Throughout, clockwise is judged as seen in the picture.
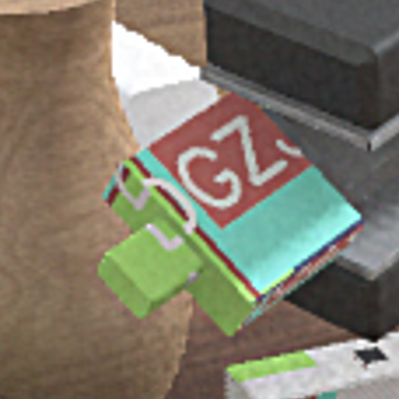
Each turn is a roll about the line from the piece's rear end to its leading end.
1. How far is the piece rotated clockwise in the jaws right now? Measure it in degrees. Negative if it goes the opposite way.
32
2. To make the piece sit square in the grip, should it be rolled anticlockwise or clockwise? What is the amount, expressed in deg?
32° anticlockwise
